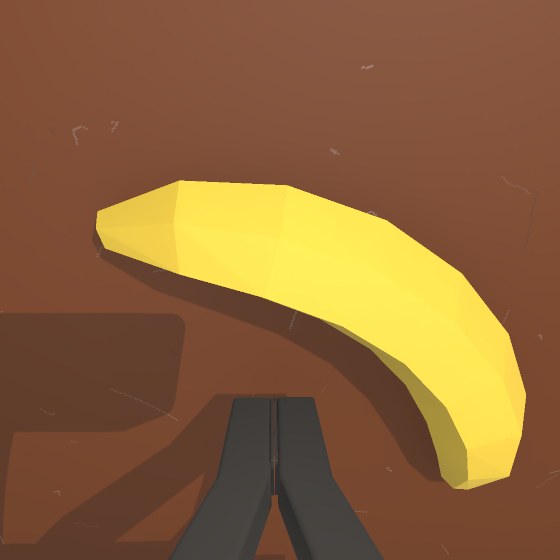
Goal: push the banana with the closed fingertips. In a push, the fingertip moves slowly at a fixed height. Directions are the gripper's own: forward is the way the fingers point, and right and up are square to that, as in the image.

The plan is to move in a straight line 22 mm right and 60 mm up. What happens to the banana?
It slides, and turns clockwise by about 30° (seen from above).

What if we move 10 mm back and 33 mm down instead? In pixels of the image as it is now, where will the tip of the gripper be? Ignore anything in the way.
(275, 527)

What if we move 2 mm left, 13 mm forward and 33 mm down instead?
(269, 461)

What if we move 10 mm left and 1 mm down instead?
(235, 417)

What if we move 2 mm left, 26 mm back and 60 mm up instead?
(260, 247)
